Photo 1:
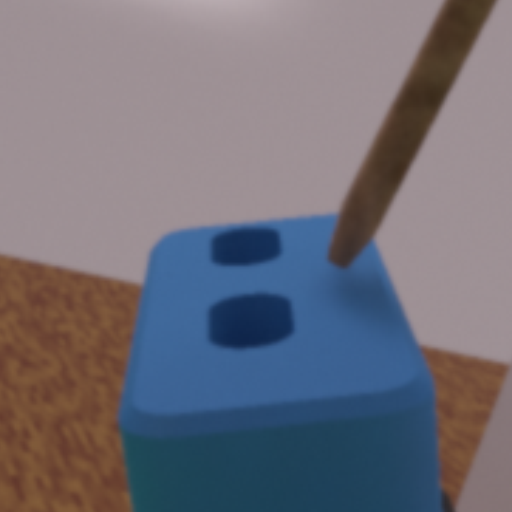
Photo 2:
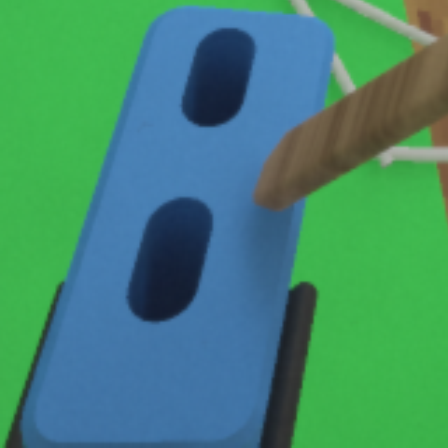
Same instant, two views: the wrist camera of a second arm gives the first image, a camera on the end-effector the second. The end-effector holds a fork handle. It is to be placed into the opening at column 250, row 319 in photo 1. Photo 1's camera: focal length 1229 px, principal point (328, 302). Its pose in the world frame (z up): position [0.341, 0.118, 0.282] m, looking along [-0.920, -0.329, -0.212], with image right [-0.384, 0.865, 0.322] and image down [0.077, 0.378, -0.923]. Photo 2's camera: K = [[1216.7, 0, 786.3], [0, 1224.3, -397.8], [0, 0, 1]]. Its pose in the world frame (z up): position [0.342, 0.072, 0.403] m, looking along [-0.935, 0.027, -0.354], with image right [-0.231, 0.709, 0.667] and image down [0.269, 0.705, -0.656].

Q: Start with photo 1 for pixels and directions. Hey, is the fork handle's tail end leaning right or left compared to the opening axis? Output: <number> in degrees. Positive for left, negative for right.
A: -31

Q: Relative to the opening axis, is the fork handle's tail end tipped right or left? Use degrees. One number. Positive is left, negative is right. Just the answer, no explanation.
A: -31

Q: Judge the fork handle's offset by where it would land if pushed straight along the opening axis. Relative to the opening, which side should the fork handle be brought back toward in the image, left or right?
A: Left

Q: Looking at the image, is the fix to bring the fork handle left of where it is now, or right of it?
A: The fix is to bring it left.

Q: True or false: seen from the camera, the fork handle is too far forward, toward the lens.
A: False

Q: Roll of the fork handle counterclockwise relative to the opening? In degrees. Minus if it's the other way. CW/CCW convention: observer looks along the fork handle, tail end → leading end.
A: -8

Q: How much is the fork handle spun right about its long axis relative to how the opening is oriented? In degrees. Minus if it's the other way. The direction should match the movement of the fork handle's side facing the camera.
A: -8
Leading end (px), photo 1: (338, 257)
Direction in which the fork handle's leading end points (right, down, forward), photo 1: [-0.44, 0.85, 0.29]
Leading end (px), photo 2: (266, 181)
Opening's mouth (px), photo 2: (171, 257)
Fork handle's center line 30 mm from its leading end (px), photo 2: (425, 86)
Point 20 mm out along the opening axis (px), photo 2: (176, 174)
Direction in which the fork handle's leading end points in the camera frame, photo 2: [-0.76, 0.53, 0.37]
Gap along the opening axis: 2.2 mm
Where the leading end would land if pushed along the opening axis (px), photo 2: (264, 189)
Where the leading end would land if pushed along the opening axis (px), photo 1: (339, 279)

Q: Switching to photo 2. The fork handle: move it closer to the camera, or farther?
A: Closer

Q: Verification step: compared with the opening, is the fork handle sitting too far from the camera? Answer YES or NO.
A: YES
